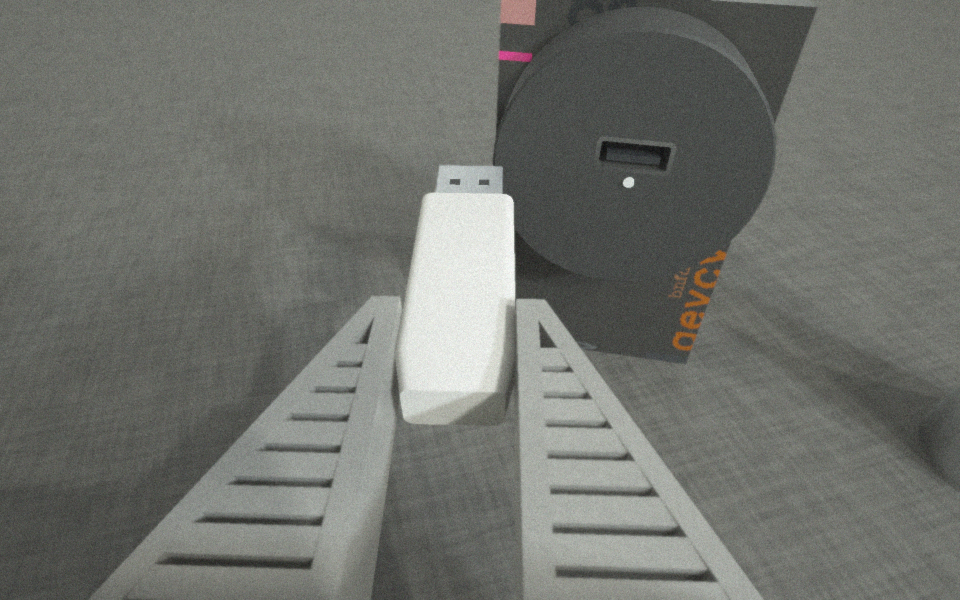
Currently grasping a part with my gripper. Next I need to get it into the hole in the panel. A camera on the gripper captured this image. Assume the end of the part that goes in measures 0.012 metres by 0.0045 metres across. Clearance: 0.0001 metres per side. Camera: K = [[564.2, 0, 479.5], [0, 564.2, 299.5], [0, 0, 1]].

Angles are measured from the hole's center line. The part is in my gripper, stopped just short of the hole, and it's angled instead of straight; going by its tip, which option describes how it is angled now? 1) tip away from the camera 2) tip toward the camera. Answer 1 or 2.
2
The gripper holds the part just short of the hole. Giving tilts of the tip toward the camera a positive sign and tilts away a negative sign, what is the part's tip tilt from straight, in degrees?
+4°
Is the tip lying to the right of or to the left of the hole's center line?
left
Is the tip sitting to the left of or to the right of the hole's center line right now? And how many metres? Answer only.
left, 0.029 m
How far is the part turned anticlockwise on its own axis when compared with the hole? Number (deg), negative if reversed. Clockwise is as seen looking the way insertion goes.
1
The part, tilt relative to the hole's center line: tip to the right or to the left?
left
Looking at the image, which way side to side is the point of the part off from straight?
Left
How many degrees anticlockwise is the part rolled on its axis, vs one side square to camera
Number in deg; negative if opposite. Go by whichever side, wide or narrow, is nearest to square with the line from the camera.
5
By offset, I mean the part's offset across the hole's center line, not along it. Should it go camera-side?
Yes.
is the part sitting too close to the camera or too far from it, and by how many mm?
too far from the camera, 8 mm
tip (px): (471, 175)
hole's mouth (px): (634, 156)
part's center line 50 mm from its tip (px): (454, 390)
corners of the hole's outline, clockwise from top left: (602, 140), (671, 147), (665, 171), (597, 164)
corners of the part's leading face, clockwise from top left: (439, 164), (502, 165), (502, 185), (440, 185)
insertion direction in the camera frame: [0.18, -0.63, 0.75]
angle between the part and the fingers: 0°
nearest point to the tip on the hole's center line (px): (634, 162)
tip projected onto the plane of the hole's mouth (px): (473, 169)
